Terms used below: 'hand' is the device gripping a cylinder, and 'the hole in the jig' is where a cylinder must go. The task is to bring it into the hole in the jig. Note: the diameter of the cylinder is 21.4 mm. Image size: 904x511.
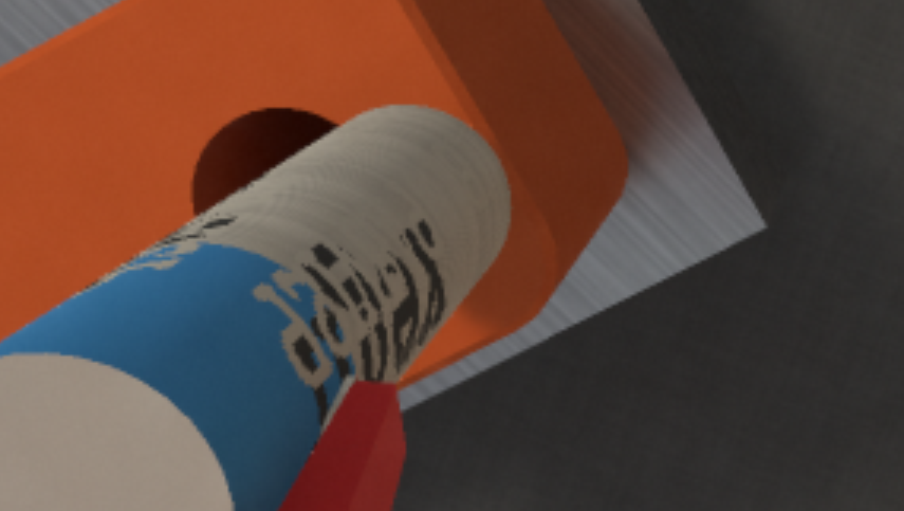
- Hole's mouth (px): (289, 201)
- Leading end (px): (409, 203)
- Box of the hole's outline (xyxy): [192, 108, 385, 293]
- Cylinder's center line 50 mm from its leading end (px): (258, 339)
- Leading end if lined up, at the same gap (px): (255, 227)
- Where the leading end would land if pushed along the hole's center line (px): (435, 179)
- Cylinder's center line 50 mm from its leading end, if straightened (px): (224, 371)

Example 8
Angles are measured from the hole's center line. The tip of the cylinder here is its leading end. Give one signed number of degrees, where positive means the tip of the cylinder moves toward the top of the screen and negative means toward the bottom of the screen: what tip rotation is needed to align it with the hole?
3

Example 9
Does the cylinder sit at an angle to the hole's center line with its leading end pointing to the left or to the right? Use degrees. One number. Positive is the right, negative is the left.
-3

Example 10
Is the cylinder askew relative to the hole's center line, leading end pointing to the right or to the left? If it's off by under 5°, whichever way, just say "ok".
ok

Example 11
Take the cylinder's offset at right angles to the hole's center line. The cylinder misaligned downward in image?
No

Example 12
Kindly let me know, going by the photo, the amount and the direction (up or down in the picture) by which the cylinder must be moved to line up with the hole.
Down, 2.6 mm

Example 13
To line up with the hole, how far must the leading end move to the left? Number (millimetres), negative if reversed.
16.6

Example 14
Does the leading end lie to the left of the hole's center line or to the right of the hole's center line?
Right
